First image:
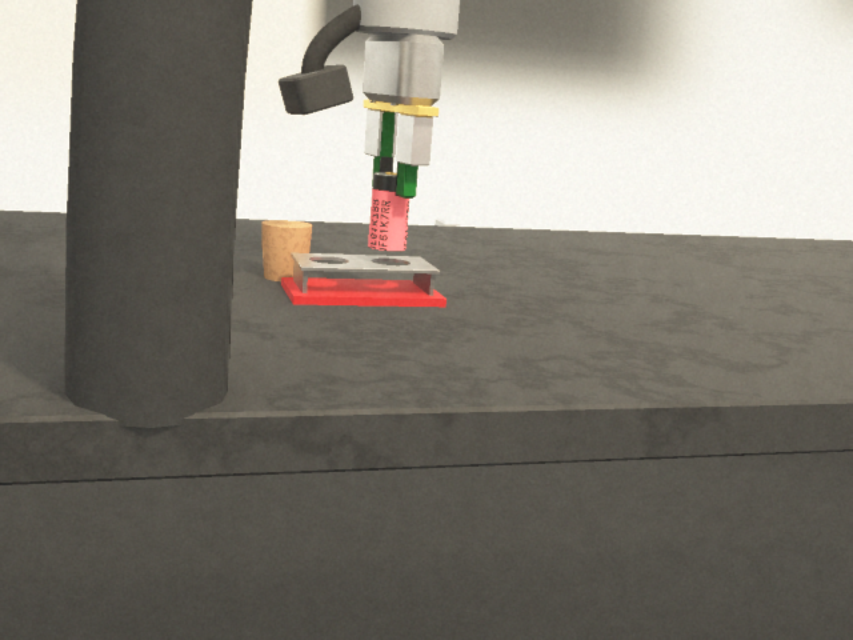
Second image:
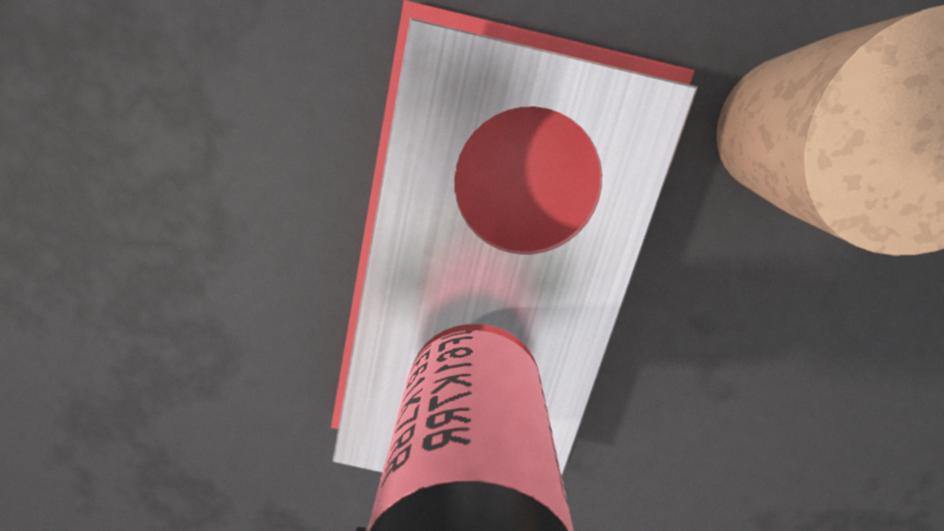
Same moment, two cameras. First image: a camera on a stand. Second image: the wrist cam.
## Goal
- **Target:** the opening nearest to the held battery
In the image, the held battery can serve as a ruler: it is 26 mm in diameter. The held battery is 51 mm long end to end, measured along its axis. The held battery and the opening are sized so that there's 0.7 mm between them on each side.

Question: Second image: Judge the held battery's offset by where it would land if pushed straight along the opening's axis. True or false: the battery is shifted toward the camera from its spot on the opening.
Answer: True
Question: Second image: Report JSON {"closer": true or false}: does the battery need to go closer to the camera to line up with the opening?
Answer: {"closer": false}
